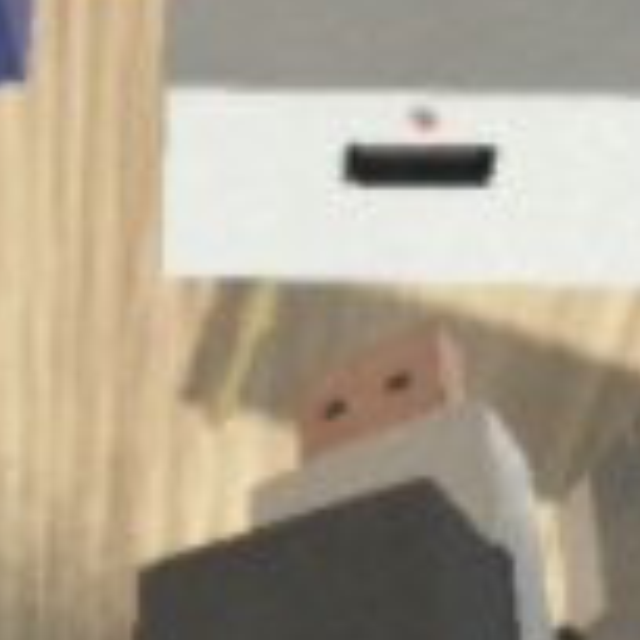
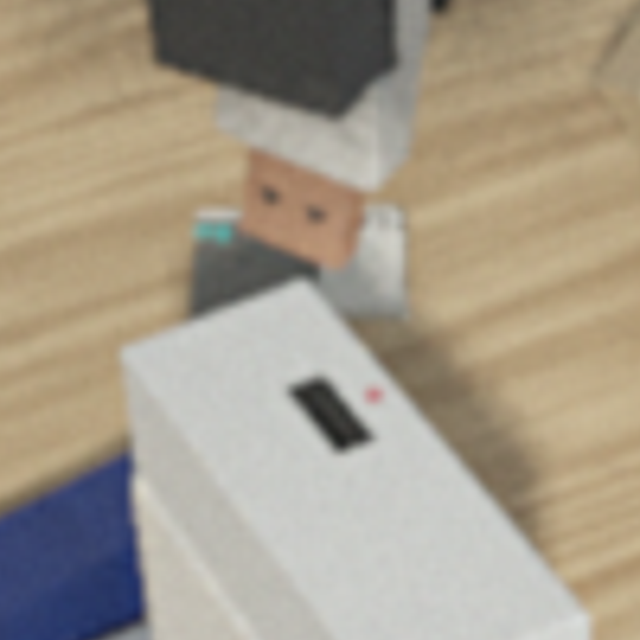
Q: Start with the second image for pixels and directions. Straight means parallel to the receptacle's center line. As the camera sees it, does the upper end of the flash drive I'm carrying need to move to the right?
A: No
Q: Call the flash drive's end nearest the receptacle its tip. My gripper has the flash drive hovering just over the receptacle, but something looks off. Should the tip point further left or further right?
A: Further right.
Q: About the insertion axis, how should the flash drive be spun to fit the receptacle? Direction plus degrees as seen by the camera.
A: CW 33°
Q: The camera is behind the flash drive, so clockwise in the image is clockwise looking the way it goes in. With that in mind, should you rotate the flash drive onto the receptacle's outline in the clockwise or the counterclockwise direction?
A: Rotate it in the clockwise direction.
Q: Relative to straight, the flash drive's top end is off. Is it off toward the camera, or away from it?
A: away
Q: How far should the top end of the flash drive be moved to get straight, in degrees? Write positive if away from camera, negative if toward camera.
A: -4°
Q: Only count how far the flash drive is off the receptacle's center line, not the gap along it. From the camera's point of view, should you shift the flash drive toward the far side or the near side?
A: The near side
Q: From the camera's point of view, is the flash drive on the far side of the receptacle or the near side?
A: The far side
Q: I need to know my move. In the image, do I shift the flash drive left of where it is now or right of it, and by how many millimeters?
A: Right of it, 2.0 mm
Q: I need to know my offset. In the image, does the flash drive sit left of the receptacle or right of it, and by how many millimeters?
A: Left of it, 2.0 mm
